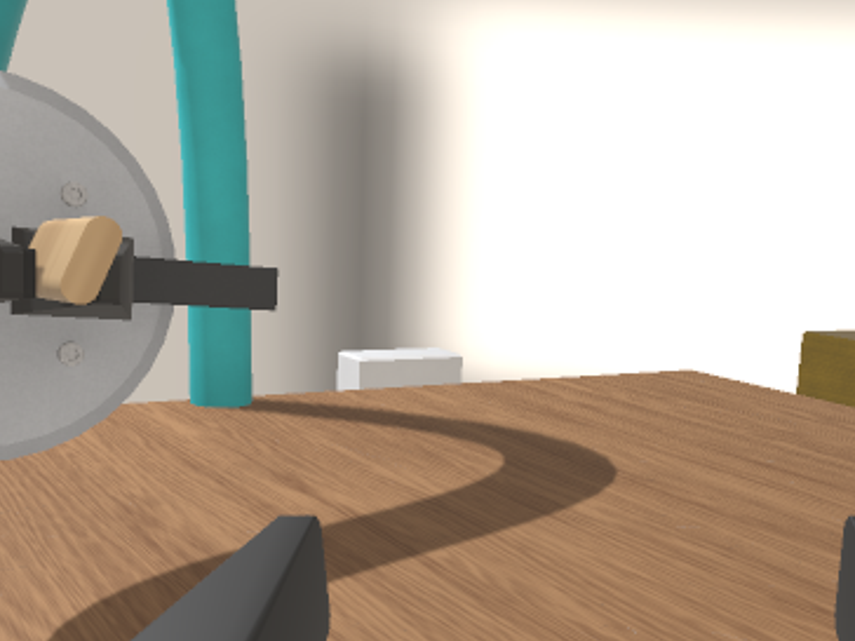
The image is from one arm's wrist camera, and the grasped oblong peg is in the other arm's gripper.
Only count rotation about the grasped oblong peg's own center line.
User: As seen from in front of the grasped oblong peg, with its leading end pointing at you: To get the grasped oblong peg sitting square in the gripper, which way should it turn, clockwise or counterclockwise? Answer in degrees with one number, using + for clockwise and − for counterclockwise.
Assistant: -22

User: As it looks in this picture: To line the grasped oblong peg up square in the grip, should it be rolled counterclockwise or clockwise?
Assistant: counterclockwise

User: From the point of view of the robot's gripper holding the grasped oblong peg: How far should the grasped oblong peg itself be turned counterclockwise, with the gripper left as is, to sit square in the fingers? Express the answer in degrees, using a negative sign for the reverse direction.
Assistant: -22

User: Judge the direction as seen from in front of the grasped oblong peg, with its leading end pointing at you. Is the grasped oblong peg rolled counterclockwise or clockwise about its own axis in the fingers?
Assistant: clockwise
